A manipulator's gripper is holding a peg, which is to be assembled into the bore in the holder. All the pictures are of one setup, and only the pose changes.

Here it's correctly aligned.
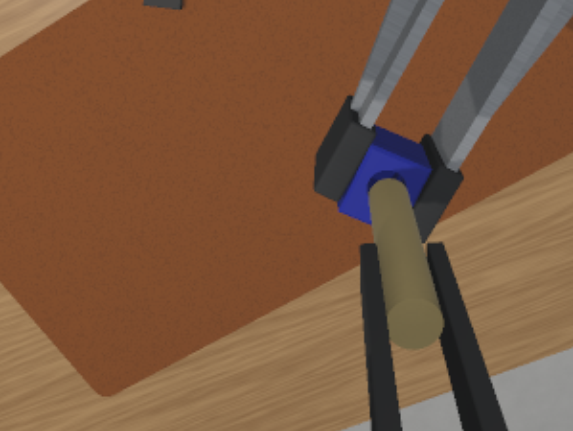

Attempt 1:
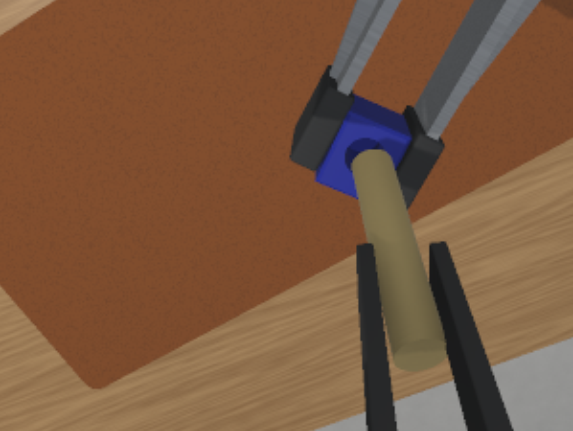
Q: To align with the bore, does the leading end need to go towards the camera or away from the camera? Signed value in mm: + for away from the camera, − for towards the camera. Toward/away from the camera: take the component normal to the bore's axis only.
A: -0.3
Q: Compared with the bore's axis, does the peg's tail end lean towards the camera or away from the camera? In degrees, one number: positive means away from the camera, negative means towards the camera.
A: 21
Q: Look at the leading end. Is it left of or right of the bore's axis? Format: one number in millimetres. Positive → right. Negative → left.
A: 1.4

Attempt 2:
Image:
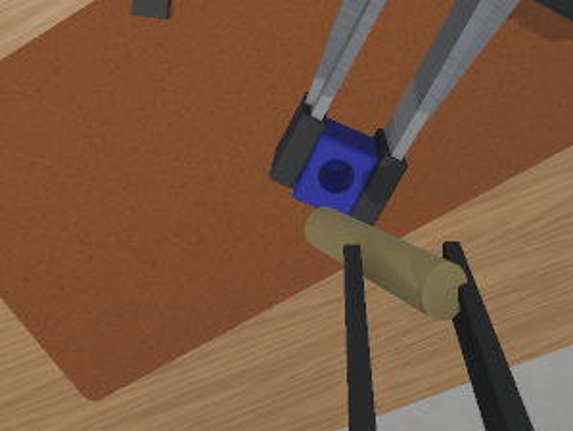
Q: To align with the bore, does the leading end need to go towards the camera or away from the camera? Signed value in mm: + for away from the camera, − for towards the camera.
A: -4.7
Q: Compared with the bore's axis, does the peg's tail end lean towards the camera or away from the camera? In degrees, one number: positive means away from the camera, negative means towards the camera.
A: -13
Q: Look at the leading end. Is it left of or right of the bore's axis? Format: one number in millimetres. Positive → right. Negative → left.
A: -3.4

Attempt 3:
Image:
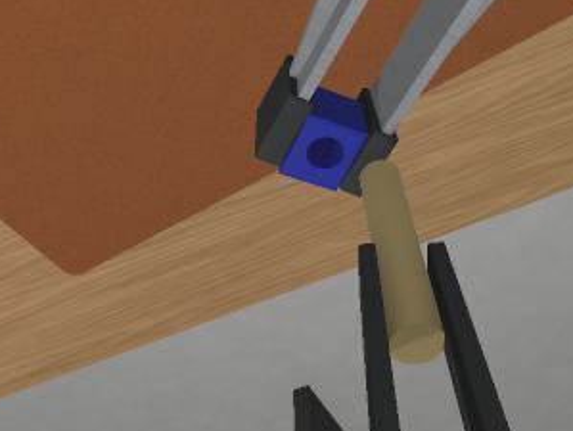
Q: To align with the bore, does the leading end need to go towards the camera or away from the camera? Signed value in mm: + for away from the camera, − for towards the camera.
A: 0.7
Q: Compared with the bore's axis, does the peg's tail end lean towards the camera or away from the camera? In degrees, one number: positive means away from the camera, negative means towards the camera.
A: -2
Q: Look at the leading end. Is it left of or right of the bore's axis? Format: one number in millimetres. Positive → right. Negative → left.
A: 13.1
